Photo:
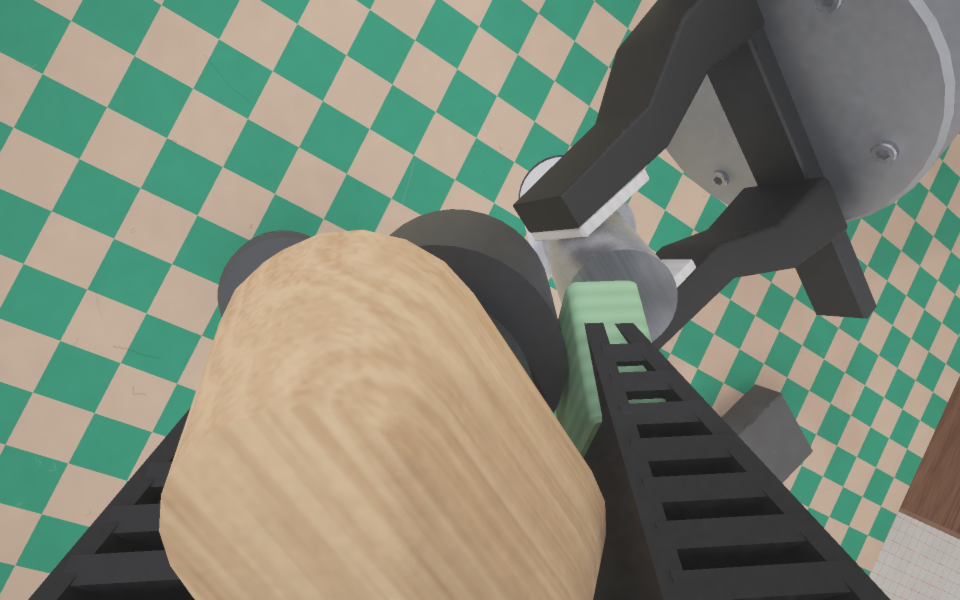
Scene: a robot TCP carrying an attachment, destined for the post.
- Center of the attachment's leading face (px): (457, 301)
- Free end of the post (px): (620, 303)
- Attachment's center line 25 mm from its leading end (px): (439, 368)
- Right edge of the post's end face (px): (677, 289)
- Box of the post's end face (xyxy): [564, 249, 677, 353]
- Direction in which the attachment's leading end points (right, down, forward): [0.04, -0.31, 0.95]
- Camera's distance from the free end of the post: 9.8 cm
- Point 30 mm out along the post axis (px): (678, 403)
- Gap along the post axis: 3.8 mm
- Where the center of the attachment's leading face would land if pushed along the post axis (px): (457, 292)
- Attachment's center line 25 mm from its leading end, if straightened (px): (449, 384)
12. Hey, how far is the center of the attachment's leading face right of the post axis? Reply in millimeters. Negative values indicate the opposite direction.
-25.6
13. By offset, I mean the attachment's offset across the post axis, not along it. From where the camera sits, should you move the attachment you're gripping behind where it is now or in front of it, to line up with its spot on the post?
Behind
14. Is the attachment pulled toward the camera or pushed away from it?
pulled
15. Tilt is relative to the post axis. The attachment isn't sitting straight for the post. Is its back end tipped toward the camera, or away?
Toward
